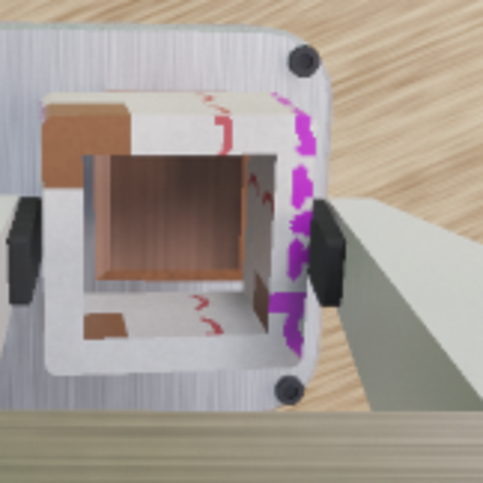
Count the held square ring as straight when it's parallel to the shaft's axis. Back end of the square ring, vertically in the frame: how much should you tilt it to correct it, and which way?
4°, up
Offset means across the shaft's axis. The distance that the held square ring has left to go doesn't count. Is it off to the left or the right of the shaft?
left
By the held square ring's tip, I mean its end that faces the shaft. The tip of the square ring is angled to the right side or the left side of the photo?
It is angled to the left side.
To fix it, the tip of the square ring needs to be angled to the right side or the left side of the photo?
It needs to be angled to the right side.
